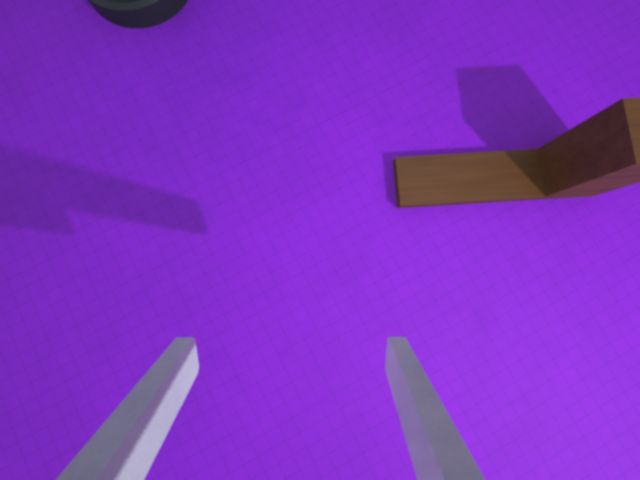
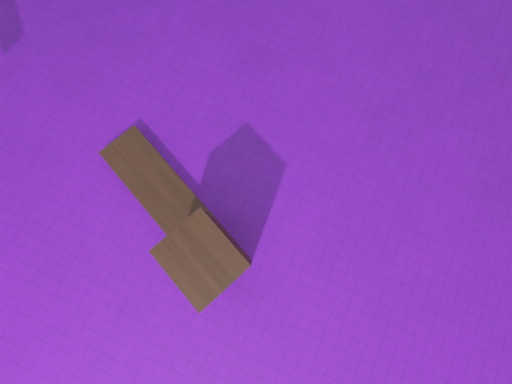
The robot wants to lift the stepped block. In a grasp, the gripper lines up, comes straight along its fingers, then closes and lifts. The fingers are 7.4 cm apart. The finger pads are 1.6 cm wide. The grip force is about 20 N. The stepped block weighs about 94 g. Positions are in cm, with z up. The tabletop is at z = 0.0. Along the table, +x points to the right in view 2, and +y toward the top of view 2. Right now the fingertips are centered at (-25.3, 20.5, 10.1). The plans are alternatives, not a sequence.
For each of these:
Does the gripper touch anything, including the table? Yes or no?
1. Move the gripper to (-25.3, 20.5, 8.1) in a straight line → No
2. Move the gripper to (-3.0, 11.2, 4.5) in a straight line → Yes
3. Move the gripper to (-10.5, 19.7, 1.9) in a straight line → No
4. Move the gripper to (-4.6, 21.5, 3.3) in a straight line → No
